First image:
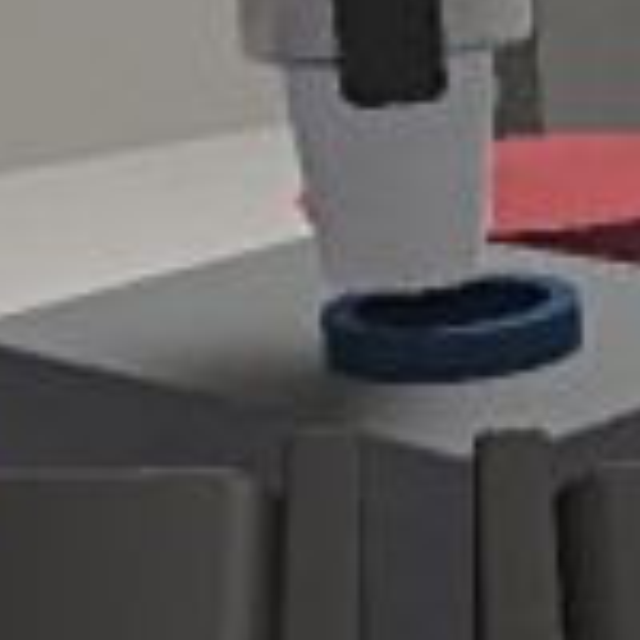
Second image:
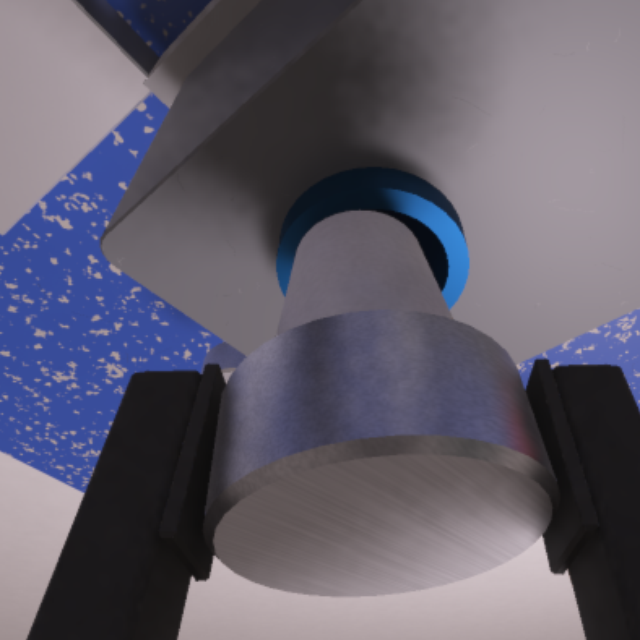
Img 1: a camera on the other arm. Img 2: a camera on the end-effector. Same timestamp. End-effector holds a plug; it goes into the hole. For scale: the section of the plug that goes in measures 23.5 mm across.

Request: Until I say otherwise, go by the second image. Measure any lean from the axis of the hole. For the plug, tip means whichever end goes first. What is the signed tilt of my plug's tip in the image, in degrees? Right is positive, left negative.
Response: -2.7°
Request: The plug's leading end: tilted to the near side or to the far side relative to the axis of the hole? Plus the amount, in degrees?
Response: 0.2° to the near side
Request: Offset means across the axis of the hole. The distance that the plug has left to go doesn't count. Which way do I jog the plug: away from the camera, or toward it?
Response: away
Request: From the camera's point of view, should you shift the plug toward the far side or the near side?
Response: The far side
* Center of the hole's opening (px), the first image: (450, 302)
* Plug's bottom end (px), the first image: (405, 276)
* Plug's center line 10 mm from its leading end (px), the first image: (398, 190)
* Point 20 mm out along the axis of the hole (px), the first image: (436, 131)
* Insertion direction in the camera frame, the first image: [0.08, 0.95, 0.29]
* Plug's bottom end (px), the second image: (359, 266)
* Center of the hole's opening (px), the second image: (373, 275)
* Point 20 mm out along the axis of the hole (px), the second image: (378, 371)
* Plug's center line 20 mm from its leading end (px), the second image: (369, 370)
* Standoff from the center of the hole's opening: 4.1 mm
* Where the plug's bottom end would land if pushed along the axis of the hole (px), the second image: (358, 249)
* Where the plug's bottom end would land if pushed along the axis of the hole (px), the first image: (408, 310)
